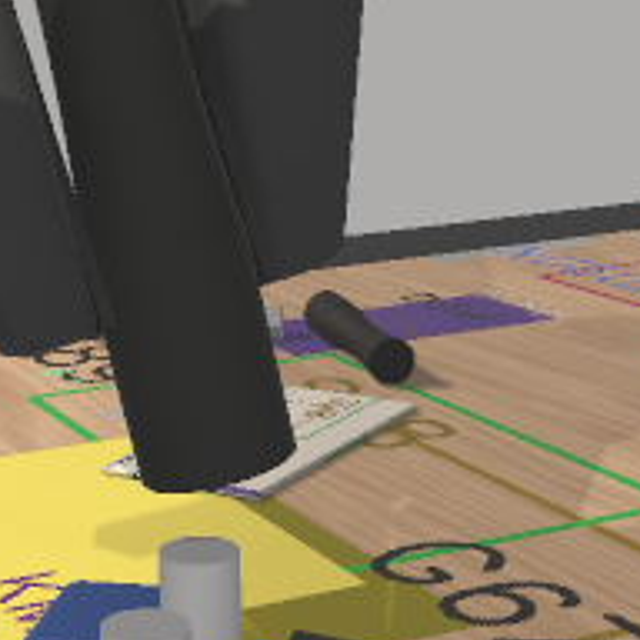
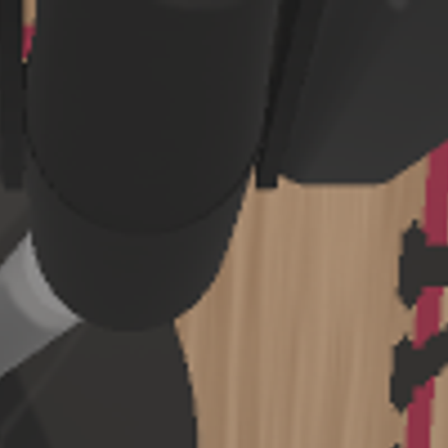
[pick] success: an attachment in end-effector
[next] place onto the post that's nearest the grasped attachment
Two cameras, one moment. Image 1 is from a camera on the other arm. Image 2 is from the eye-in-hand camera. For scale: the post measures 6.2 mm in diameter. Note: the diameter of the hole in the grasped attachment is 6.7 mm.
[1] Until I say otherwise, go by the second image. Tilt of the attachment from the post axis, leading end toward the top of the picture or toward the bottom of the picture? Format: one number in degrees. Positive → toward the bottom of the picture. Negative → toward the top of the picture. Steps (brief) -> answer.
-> Leading end at [130, 224]
20 mm back along its center line: [148, 76]
If it were straight, that would be at [221, 144]
The difference has a component of 68.3 px toward the top of the picture
At about 25.04 px/mm, that's 68.3 / 25.04 = 2.7 mm
Its back end leans asin(2.7 / 20) = 8° that way, so its leading end points toward the bottom of the picture
So: 8
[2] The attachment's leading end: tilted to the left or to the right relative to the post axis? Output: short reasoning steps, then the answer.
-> Leading end at [130, 224]
20 mm back along its center line: [148, 76]
If it were straight, that would be at [221, 144]
The difference has a component of 72.2 px to the left
At about 20.86 px/mm, that's 72.2 / 20.86 = 3.5 mm
Its back end leans asin(3.5 / 20) = 10° that way, so its leading end points to the right
So: Right
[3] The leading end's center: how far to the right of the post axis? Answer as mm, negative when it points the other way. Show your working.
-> Leading end at [130, 224], post at [73, 261]
Gap along the axis ≈ 5.8 mm
Pushed straight on, it lands at [110, 241]
Its miss has a component of 37.2 px to the right
Scale that way ≈ 15.51 px/mm
Offset = 37.2 / 15.51 = 2.4 mm
So: 2.4
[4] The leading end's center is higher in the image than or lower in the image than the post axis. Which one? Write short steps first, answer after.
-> Leading end at [130, 224], post at [73, 261]
Gap along the axis ≈ 5.8 mm
Pushed straight on, it lands at [110, 241]
Its miss has a component of 20.3 px toward the top of the picture
Scale that way ≈ 17.9 px/mm
Offset = 20.3 / 17.9 = 1.1 mm
So: Higher
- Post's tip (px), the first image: [199, 550]
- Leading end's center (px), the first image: [219, 467]
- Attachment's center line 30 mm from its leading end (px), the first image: [120, 63]
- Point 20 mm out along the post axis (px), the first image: [193, 286]
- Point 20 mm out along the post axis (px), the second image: [143, 196]
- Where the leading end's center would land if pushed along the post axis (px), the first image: [221, 540]
